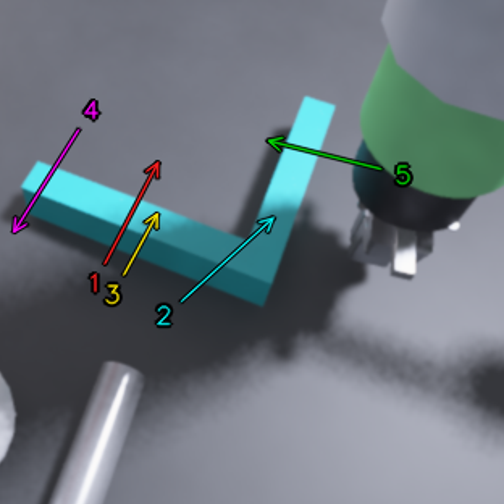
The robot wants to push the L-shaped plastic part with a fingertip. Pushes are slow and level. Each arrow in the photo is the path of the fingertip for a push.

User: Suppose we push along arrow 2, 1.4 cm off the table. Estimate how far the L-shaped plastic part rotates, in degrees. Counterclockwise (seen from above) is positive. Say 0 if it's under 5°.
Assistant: 22
